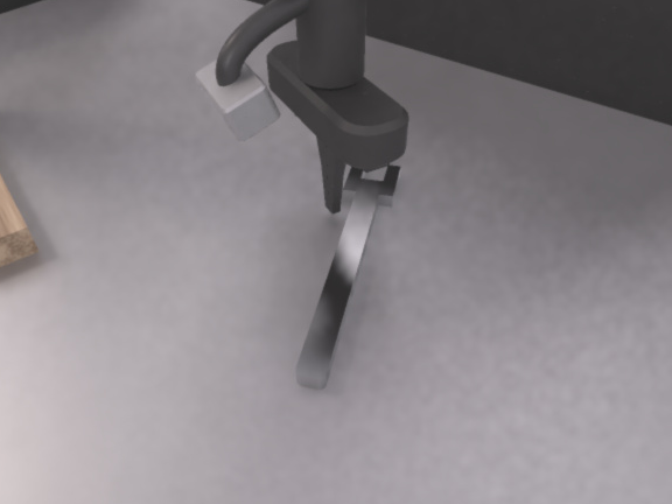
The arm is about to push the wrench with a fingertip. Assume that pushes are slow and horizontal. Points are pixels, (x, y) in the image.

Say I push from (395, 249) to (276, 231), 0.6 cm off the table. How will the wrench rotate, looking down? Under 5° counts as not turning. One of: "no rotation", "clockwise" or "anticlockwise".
anticlockwise
